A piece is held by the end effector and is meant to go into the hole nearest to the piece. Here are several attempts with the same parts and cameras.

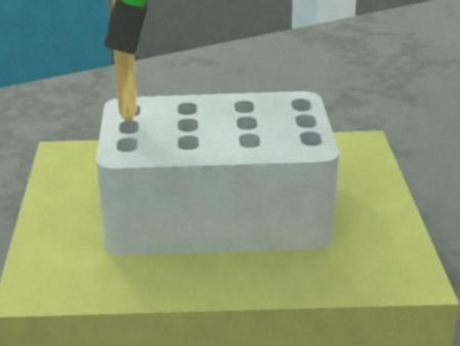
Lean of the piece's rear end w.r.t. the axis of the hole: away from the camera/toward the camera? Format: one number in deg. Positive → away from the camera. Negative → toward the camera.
0.0

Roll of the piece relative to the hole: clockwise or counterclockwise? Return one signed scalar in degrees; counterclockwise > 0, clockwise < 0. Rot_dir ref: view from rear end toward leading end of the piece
0.0

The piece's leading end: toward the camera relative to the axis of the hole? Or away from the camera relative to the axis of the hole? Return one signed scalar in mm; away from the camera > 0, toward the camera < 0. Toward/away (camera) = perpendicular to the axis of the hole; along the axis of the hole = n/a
0.0
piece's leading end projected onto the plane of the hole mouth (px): (129, 127)

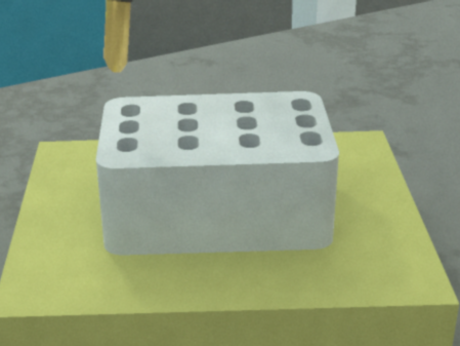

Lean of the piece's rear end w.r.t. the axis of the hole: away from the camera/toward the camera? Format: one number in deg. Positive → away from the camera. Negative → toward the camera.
-2.5

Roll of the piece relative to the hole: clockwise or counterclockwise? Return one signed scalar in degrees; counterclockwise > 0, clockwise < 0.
27.2

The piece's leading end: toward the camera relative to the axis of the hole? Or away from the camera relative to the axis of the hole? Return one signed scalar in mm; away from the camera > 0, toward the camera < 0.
0.6
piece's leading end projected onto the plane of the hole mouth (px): (119, 127)
